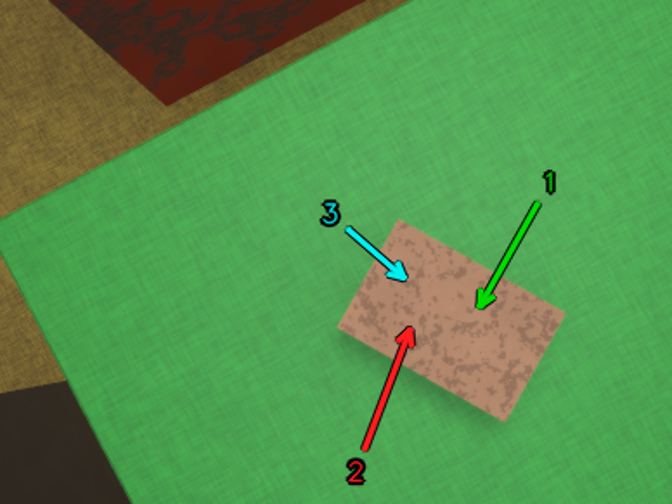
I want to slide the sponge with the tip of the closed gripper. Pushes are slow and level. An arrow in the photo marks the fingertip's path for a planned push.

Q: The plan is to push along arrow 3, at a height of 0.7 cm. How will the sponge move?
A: It slides along with almost no turn.
